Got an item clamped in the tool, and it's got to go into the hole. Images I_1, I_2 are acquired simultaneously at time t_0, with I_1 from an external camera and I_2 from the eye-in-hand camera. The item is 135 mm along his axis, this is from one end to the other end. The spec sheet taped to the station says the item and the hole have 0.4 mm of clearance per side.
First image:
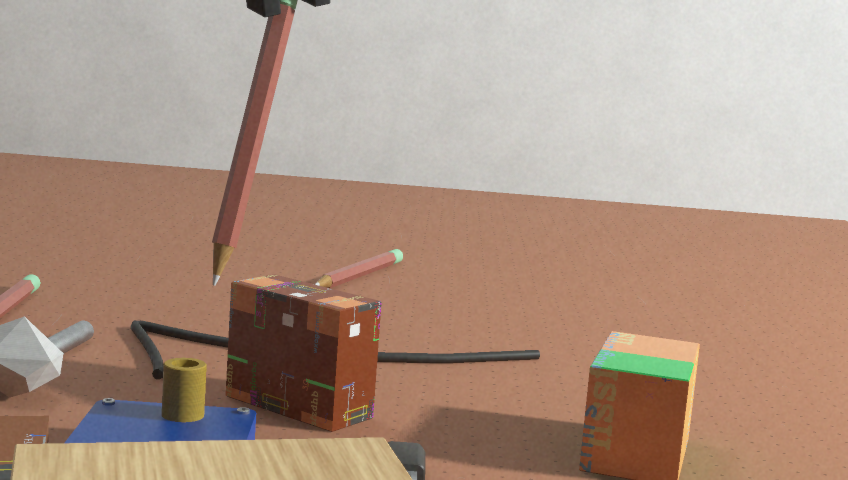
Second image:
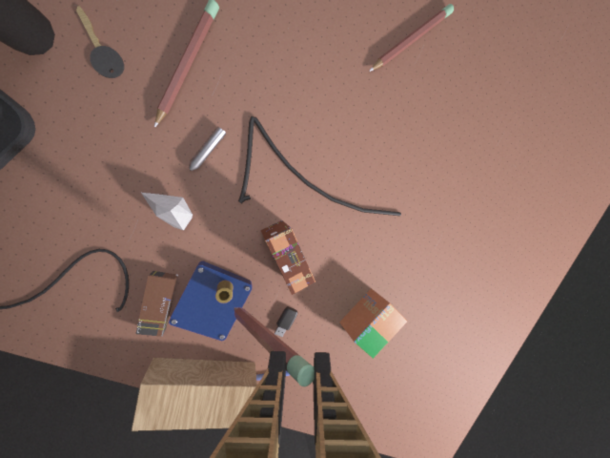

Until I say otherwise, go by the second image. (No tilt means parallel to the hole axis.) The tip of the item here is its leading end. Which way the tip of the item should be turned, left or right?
It should be turned to the right.
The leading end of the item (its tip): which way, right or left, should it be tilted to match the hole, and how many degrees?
Right, 15°
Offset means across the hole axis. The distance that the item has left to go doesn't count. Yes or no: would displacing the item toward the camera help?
No
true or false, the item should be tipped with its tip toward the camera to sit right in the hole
true
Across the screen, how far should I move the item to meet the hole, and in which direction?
11 mm to the left
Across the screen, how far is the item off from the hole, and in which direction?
11 mm to the right
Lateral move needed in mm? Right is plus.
-11 mm
